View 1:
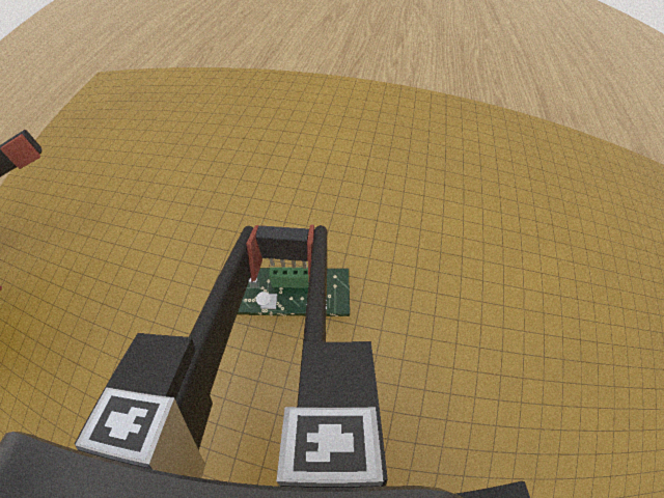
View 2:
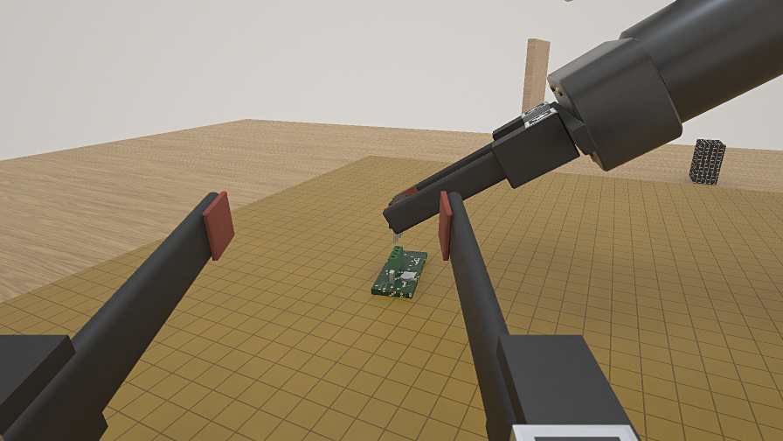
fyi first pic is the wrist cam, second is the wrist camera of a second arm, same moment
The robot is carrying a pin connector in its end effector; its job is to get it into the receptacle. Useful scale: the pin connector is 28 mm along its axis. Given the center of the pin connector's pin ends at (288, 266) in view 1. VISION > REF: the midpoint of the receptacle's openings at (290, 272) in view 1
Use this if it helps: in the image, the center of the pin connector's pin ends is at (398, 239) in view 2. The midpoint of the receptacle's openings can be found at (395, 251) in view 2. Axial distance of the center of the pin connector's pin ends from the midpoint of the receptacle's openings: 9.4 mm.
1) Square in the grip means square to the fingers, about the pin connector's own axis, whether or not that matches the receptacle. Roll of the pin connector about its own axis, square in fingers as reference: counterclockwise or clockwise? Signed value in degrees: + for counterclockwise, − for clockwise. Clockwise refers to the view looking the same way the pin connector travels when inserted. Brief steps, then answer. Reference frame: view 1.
Across its leading end, its midline runs from (271, 264) to (306, 267)
Square in the fingers, that would run from (271, 266) to (306, 266)
So it's rolled about 5° clockwise
=> -5

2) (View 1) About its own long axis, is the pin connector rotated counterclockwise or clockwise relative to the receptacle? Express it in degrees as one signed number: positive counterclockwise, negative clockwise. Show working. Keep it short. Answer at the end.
Across its leading end, its midline runs from (271, 264) to (306, 267)
Matched to the receptacle, that would run from (271, 266) to (306, 266)
So it's rolled about 5° clockwise
=> -5

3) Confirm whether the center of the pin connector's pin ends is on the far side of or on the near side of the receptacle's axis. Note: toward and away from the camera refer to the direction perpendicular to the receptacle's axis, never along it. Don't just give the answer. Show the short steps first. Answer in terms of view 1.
View 1: leading end at (288, 266), receptacle at (290, 272)
View 2: leading end at (398, 239), receptacle at (395, 251)
Let g be the gap along the axis, d the offset away from view 1's camera, and s the offset to the right in view 1
s ≈ 0.0 mm
In view 1 it looks 2.8 mm out along the axis: 0.48 g + 0.88 d = 2.8
In view 2 it looks 8.6 mm out along the axis: 0.91 g - 0.01 d + 0.41 s = 8.6
Solving: g = 9.4 mm, d = -2.0 mm
=> near side
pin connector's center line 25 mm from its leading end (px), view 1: (283, 237)
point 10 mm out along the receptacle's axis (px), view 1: (288, 262)
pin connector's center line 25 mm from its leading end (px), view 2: (398, 203)
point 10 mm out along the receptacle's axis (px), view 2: (395, 238)
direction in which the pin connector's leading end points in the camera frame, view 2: [0.01, 0.94, 0.34]
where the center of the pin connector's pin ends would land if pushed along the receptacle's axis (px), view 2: (398, 251)
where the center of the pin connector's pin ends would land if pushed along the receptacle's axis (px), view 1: (290, 275)
